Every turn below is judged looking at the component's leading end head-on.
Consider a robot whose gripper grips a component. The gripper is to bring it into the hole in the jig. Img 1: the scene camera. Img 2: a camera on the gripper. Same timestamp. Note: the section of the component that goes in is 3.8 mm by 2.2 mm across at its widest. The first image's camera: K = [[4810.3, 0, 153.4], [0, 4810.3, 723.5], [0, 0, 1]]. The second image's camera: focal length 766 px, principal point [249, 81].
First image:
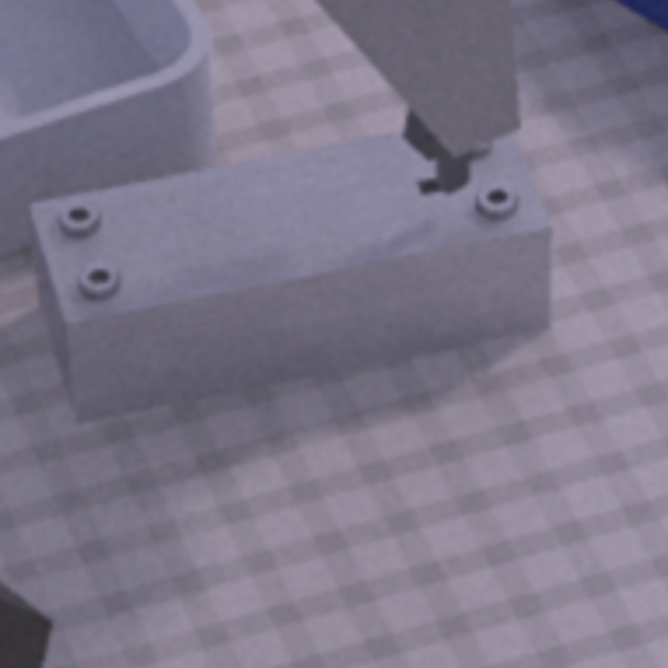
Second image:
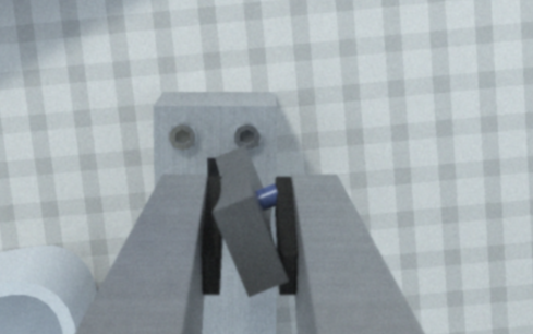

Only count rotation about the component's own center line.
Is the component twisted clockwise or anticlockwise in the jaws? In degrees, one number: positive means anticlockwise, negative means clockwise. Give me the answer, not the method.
-22
